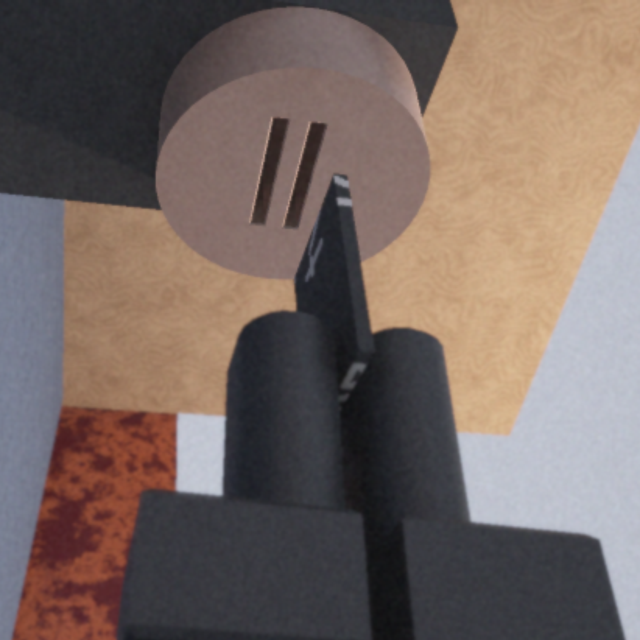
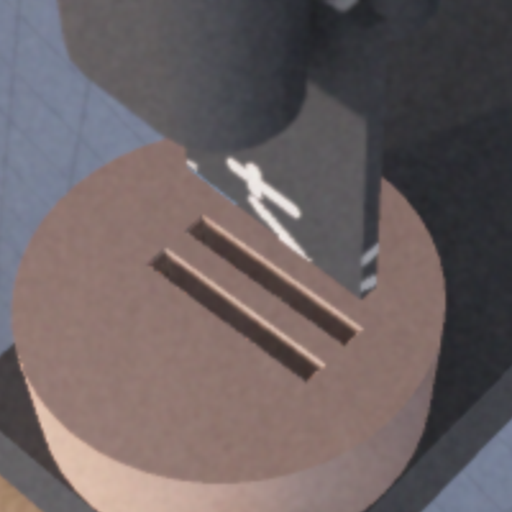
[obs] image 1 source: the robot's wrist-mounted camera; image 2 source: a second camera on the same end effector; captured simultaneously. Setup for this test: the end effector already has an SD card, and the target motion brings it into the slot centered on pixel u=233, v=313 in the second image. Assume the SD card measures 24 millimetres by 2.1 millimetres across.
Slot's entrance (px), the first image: [303, 179]

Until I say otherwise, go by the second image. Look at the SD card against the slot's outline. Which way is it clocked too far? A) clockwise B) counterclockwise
A

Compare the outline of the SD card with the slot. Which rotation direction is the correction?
Counterclockwise
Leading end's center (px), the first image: [318, 230]
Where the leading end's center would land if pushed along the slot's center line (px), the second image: [281, 346]
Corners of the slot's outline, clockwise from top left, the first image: [310, 122], [325, 124], [296, 228], [283, 227]
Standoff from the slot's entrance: 20.0 mm

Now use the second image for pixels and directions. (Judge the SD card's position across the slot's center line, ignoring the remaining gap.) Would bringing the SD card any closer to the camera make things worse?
Yes

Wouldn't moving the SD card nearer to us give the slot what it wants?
No
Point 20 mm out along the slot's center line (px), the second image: [224, 190]
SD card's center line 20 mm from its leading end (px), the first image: [330, 331]

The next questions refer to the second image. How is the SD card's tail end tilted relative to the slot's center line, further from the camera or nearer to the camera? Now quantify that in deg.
1° nearer
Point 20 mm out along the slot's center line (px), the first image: [309, 261]

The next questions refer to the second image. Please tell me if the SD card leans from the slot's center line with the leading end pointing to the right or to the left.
Right

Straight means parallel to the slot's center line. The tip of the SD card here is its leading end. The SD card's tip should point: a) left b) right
a
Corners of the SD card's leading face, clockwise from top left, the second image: [187, 169], [202, 157], [376, 288], [361, 301]

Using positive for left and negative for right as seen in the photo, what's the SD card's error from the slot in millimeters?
-5.2 mm
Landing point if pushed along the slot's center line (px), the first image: [310, 147]
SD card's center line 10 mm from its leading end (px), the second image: [275, 154]
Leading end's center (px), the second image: [279, 227]
